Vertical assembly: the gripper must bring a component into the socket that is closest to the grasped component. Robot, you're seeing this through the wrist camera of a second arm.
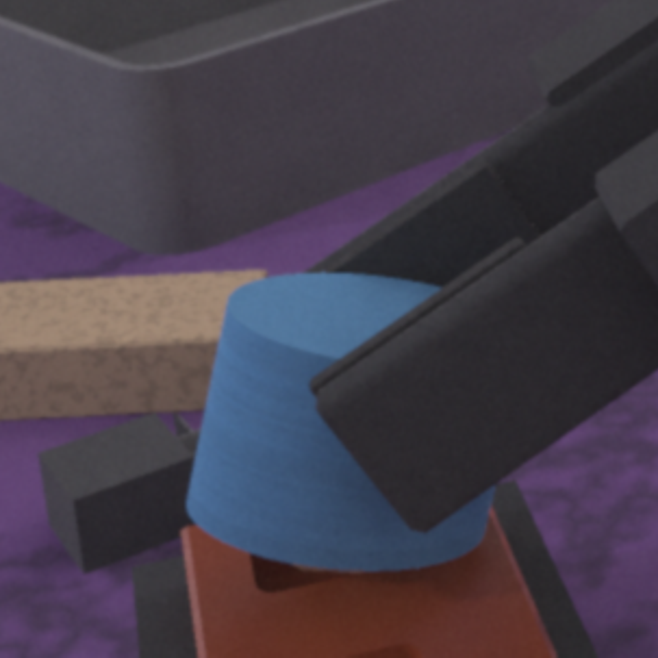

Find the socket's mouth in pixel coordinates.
(324, 550)

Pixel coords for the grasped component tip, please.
(329, 557)

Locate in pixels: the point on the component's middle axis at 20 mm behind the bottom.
(361, 413)

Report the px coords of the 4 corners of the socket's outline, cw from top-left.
(246, 539), (387, 507), (405, 562), (257, 597)

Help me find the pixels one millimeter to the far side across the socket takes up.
4.4

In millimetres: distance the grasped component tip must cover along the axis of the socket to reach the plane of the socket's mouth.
1 mm

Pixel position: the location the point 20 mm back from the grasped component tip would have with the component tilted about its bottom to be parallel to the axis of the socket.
(312, 411)

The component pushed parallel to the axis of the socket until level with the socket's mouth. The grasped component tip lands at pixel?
(330, 567)

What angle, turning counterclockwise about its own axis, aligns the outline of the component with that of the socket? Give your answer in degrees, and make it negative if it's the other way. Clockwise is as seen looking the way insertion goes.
+4.1

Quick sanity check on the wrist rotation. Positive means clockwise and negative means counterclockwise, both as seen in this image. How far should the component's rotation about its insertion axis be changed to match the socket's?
-4.1°

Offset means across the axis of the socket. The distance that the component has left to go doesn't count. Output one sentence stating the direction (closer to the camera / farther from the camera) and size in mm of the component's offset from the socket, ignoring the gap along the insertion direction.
The component is 4 mm closer to the camera.

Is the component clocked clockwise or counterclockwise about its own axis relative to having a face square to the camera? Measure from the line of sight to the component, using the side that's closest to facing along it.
Counterclockwise

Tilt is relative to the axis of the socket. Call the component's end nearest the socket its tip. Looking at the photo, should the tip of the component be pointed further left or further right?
It should be pointed further right.

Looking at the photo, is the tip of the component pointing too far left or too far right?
It's pointing too far left.
